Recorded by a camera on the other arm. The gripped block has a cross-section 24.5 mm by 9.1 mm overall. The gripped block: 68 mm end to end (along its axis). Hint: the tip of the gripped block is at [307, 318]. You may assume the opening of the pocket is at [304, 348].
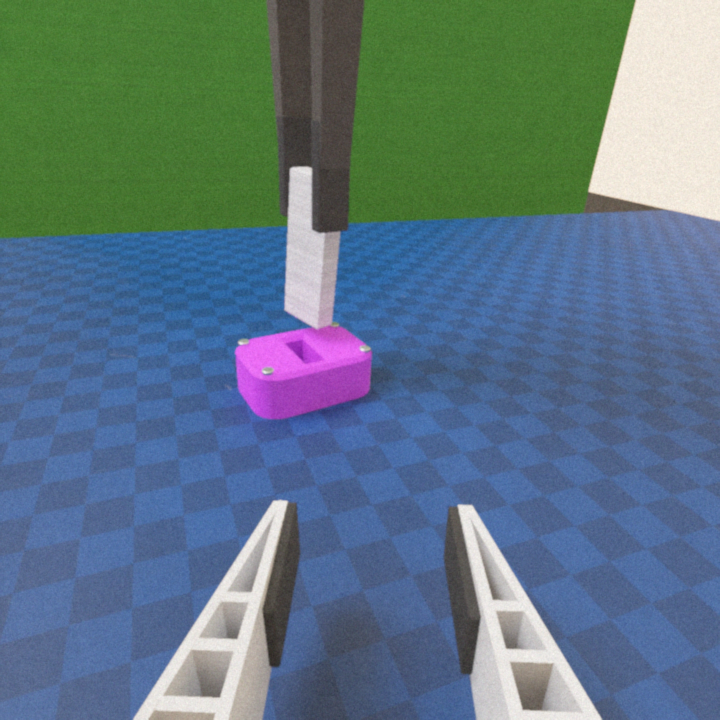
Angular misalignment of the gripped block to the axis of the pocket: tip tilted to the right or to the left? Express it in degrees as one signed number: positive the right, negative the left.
-4
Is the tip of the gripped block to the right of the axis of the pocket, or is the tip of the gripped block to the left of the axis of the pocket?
Right
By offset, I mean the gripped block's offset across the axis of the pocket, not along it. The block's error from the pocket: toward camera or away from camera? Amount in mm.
Away from camera, 17.6 mm.
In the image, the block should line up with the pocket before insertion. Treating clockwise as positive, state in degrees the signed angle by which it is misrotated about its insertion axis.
-15°
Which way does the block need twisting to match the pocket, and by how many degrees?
Clockwise, 15°
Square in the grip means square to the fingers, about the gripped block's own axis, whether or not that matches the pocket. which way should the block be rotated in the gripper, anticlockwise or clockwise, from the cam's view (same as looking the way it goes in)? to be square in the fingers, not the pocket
clockwise
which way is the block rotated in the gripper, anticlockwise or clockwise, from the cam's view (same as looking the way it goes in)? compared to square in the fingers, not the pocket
anticlockwise
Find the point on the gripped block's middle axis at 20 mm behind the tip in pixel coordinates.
[310, 280]
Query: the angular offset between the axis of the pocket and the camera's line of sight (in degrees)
64
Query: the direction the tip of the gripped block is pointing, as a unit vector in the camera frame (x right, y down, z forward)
[-0.11, 0.85, 0.51]
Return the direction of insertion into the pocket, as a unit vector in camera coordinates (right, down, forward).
[-0.04, 0.88, 0.47]
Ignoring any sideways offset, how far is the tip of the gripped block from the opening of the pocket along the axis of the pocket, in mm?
7.5 mm
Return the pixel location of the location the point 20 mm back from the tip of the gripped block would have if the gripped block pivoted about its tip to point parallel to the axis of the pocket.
[307, 278]
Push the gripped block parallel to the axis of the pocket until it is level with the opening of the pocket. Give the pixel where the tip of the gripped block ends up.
[307, 332]
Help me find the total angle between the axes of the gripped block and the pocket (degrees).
5
